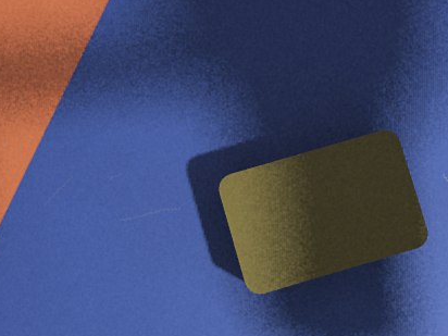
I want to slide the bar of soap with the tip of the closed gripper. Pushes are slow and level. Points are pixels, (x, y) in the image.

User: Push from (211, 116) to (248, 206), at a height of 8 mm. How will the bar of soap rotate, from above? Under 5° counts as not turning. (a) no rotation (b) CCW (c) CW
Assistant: b
